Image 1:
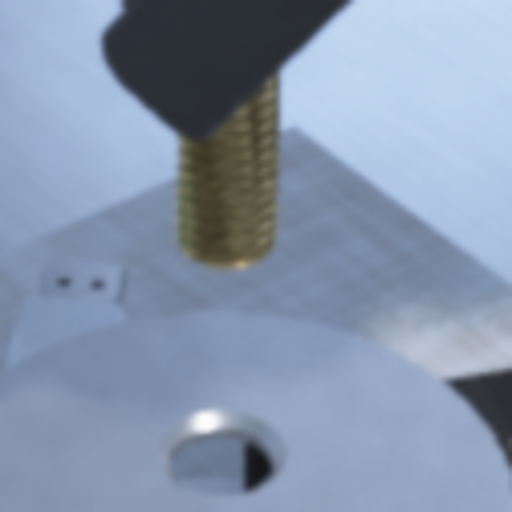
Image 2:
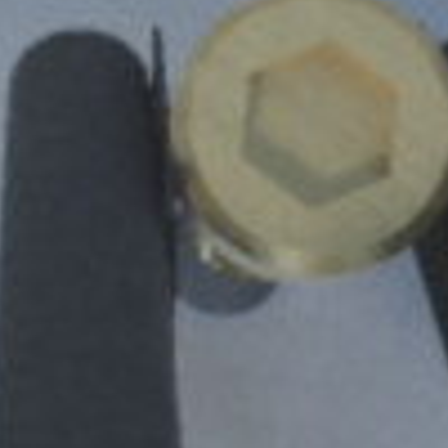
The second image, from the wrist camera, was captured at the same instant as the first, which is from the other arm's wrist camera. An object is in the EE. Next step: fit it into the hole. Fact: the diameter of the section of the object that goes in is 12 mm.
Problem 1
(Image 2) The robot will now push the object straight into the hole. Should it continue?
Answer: Yes. It's lined up and straight, so slide it straight in.
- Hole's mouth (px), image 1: (222, 453)
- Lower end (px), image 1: (226, 241)
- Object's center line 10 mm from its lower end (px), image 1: (227, 168)
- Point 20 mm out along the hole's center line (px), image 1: (224, 324)
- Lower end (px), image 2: (253, 217)
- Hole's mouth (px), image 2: (225, 252)
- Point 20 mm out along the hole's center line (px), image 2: (240, 232)
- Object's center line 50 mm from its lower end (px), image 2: (320, 123)
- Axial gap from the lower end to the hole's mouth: 31.8 mm
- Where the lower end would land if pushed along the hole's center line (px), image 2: (227, 252)
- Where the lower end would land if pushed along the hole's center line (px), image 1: (222, 452)
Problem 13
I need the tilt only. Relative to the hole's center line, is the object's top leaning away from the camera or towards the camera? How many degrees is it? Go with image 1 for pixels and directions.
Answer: 0°
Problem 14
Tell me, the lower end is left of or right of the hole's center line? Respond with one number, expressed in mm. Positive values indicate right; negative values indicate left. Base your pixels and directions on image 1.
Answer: 0.1
